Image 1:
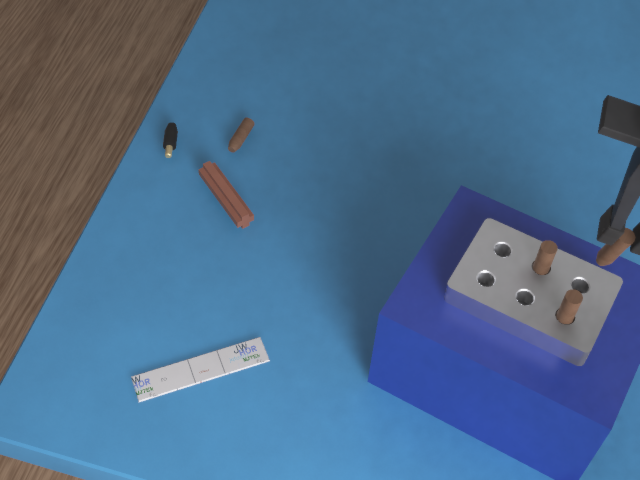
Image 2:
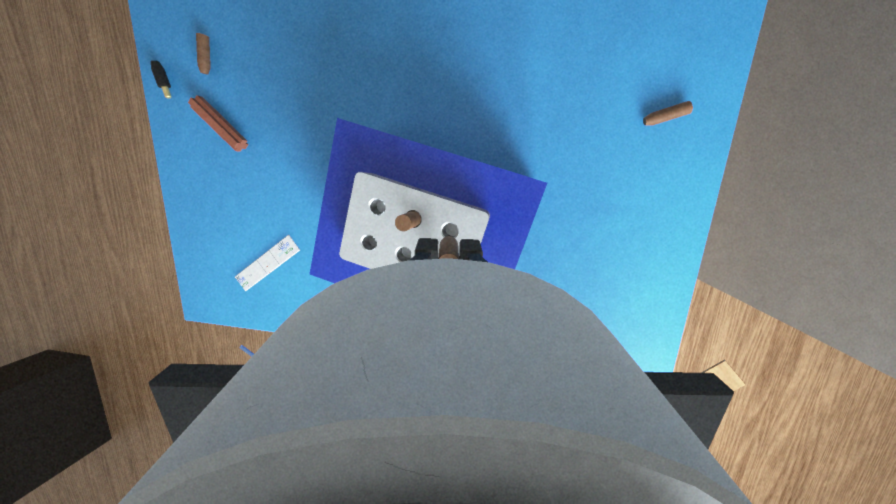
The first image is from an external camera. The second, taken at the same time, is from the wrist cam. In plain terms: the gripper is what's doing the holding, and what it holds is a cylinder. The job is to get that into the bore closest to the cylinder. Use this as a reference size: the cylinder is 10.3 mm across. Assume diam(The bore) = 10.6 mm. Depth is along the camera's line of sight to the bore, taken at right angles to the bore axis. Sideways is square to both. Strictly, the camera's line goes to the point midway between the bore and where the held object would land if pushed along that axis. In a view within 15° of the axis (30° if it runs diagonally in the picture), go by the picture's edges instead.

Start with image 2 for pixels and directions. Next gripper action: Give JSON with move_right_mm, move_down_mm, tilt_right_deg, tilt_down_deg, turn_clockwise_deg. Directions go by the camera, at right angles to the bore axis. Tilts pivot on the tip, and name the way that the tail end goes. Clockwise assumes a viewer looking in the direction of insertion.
{"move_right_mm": -4.7, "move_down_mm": -1.4, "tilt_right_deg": -9, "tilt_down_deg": -7, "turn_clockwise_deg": 0}
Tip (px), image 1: [601, 261]
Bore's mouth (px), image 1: [580, 285]
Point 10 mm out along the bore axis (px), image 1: [584, 276]
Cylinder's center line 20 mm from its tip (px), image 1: [615, 246]
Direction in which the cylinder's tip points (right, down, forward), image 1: [-0.16, 0.45, 0.88]
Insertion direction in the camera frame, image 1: [-0.03, 0.59, 0.80]
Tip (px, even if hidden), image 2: [449, 241]
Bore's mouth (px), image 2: [449, 231]
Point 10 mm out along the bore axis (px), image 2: [446, 233]
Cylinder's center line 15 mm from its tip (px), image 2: [448, 250]
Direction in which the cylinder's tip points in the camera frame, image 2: [-0.01, -0.36, 0.93]
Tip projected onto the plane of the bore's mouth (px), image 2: [456, 233]
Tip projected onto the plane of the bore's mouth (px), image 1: [588, 288]
